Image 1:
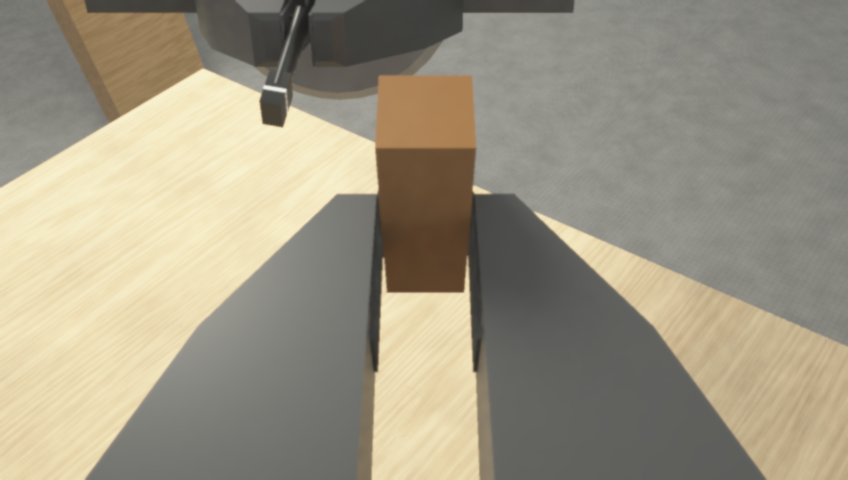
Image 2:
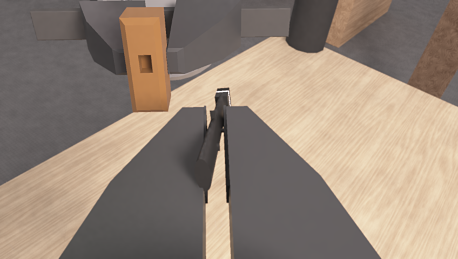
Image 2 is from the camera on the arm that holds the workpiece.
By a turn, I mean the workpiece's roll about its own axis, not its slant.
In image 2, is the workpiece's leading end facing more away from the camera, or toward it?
away
